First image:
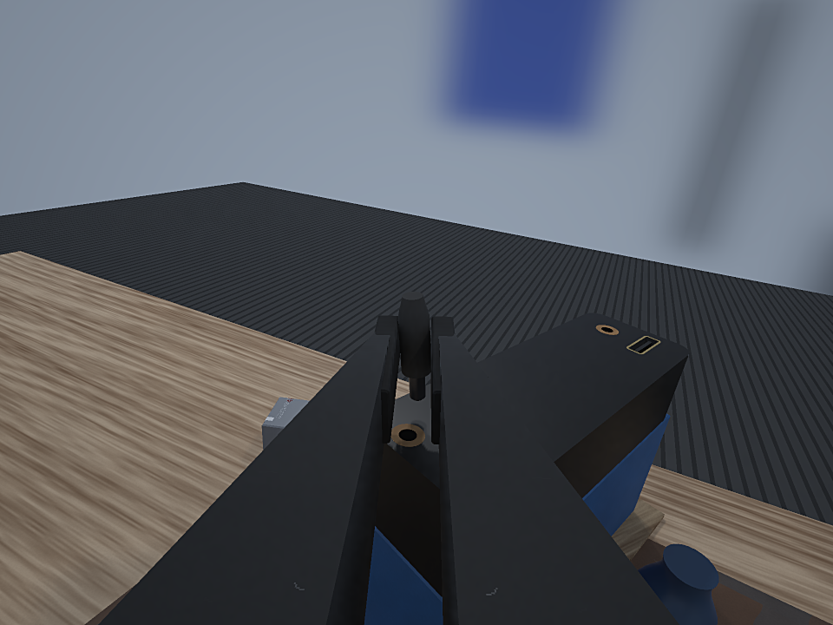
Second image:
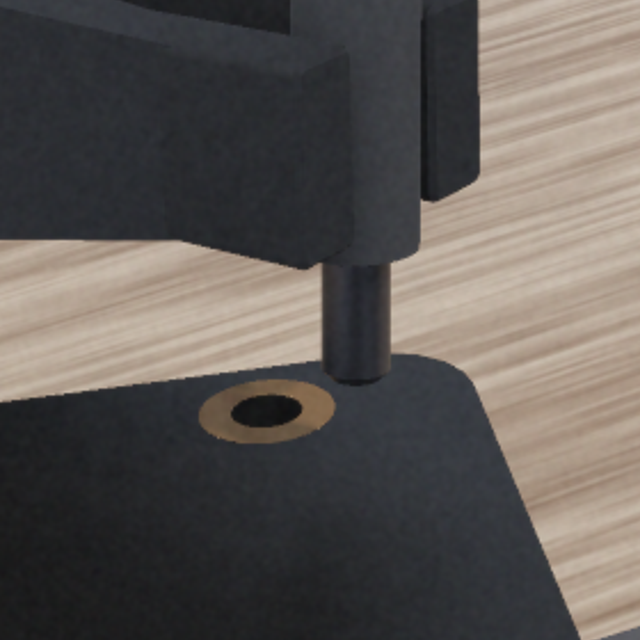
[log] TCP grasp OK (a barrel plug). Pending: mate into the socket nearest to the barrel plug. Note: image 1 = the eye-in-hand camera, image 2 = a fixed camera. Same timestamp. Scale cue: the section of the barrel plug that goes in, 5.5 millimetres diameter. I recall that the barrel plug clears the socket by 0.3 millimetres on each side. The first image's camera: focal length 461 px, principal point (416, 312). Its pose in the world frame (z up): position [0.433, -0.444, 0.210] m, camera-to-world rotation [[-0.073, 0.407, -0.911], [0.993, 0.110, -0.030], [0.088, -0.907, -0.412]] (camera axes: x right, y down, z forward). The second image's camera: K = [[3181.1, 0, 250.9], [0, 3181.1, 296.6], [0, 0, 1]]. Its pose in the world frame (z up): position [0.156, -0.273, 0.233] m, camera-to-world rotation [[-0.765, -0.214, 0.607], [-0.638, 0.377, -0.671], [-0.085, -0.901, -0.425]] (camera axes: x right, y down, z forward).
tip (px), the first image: (417, 397)
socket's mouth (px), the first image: (407, 435)
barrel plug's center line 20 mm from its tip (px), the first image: (415, 346)
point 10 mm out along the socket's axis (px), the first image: (410, 409)
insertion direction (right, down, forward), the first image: [-0.09, 0.91, 0.41]
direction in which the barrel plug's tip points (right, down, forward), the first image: [0.04, 0.91, 0.42]
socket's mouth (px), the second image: (266, 411)
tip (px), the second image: (356, 377)
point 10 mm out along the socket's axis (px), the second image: (256, 302)
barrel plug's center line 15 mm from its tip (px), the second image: (355, 197)
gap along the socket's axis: 6.9 mm
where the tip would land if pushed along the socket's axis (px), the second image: (362, 454)
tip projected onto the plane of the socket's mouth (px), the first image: (416, 414)
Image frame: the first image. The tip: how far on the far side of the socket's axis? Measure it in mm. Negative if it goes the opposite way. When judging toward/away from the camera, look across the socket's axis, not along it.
+11.5
